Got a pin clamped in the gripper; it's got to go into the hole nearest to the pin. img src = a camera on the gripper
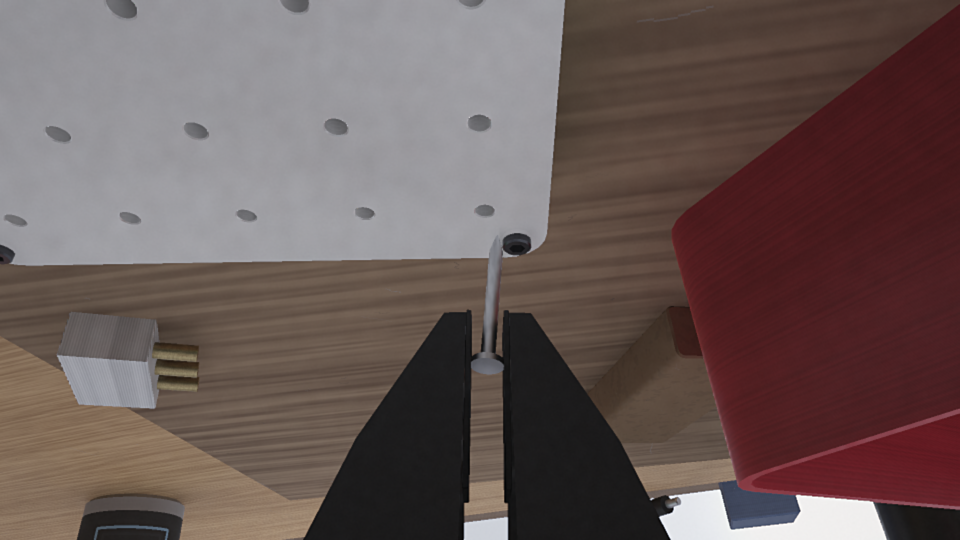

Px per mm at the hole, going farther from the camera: 3.4
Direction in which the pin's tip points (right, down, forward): [0.08, -0.80, 0.60]
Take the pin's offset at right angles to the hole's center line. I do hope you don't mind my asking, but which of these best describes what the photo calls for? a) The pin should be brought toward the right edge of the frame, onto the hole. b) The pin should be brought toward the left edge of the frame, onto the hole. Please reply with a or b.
b
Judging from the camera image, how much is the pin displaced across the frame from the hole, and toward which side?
2.2 mm toward the right
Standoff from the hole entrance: 2.3 mm
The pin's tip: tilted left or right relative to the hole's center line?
Right
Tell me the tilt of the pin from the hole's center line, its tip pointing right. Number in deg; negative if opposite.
+4
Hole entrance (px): [484, 211]
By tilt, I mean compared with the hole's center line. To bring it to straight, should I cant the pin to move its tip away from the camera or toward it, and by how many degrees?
Tip toward the camera, 5°
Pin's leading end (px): [497, 235]
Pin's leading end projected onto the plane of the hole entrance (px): [497, 225]
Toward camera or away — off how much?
4.2 mm away from the camera.
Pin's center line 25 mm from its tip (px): [487, 359]
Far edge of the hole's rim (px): [484, 217]
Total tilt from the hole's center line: 6°
